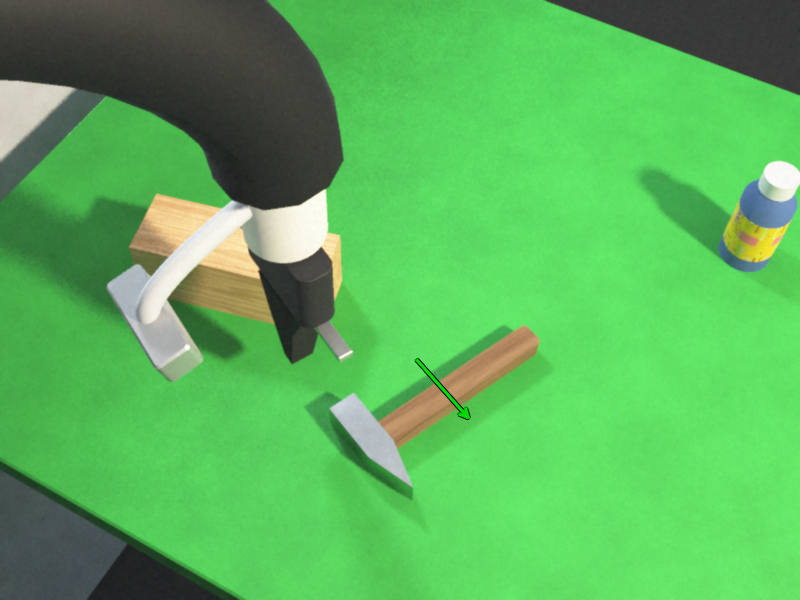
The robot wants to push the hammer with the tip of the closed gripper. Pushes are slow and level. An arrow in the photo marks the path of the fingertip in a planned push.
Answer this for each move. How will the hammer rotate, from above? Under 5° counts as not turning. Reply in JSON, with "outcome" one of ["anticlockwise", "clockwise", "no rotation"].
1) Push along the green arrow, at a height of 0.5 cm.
{"outcome": "clockwise"}
